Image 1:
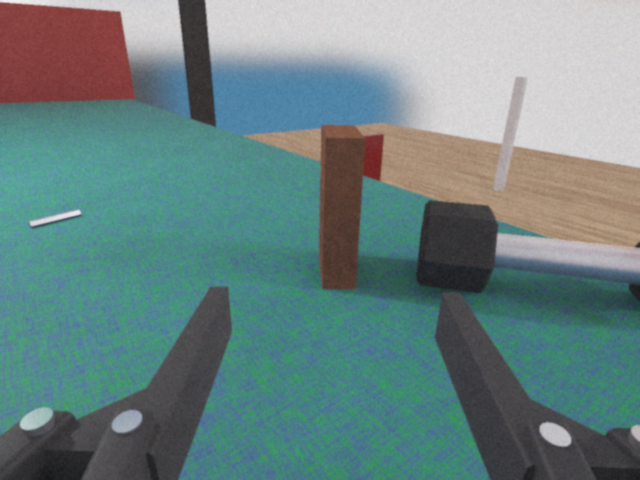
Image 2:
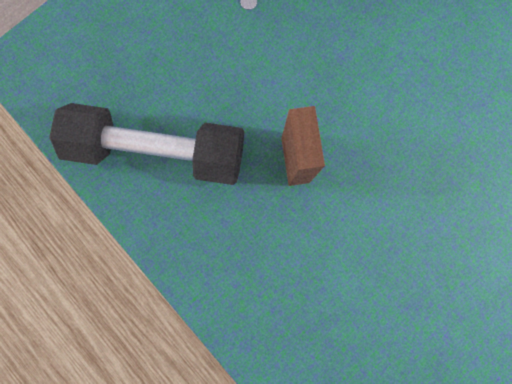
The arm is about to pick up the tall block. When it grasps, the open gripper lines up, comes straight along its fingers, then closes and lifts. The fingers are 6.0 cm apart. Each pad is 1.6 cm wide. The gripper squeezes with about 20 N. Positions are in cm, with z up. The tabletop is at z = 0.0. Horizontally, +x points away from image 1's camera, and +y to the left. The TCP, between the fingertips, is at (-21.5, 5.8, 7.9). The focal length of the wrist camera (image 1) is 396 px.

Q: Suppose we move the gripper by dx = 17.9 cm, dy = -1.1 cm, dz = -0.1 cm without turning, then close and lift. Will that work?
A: Yes.

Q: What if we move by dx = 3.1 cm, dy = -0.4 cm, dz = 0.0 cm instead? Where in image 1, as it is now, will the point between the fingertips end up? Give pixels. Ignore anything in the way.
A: (342, 263)

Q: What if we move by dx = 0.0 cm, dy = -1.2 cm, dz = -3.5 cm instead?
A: (368, 403)

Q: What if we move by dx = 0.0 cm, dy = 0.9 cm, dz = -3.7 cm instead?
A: (302, 407)

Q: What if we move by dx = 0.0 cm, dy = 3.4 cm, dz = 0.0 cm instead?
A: (215, 311)

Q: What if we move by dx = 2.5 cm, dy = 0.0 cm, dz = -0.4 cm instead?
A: (331, 280)

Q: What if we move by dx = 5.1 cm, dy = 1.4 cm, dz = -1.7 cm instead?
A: (296, 278)

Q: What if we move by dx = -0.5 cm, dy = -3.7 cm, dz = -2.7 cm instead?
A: (451, 399)

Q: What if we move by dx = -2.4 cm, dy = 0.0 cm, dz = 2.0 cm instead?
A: (340, 300)
